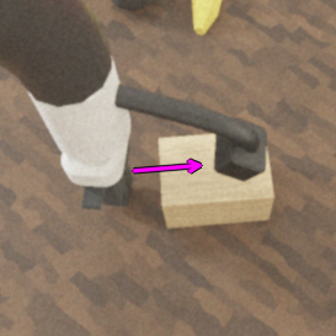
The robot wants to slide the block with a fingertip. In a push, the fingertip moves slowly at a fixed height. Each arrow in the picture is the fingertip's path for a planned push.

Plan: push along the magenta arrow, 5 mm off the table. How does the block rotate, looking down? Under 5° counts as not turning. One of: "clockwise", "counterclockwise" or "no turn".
clockwise

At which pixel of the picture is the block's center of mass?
(215, 180)

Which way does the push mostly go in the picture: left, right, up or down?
right

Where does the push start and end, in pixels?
From (134, 170) to (199, 165)
